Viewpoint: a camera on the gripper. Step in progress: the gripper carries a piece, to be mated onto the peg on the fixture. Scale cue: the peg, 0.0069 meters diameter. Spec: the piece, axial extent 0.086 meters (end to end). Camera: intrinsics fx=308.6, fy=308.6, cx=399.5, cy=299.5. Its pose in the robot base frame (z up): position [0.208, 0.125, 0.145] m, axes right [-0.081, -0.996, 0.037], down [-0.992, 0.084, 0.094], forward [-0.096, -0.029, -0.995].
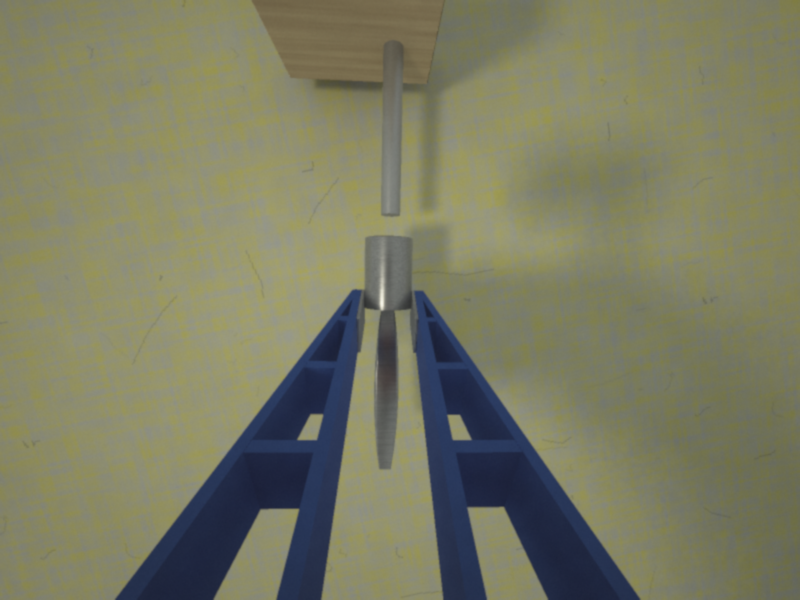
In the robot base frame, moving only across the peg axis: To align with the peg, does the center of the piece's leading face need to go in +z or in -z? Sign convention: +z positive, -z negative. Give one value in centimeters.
-0.12
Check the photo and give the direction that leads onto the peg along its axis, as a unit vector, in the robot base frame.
[0.99, -0.10, 0.00]
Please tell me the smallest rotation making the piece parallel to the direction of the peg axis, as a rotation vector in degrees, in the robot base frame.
[0, 0, 0]
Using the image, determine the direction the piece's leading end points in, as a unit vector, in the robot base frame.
[0.99, -0.10, 0.00]
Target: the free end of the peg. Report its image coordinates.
(390, 215)
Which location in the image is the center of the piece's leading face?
(389, 238)
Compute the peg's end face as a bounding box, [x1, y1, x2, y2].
[380, 213, 400, 216]
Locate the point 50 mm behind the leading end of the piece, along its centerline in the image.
(386, 375)
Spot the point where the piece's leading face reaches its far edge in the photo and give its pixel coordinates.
(389, 240)
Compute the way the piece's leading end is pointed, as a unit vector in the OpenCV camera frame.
[0.02, -1.00, -0.09]
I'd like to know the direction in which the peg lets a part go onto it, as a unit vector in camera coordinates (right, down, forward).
[0.02, -1.00, -0.09]
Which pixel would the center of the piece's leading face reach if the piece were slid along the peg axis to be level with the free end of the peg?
(389, 214)
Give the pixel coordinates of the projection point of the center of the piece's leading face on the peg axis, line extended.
(390, 238)
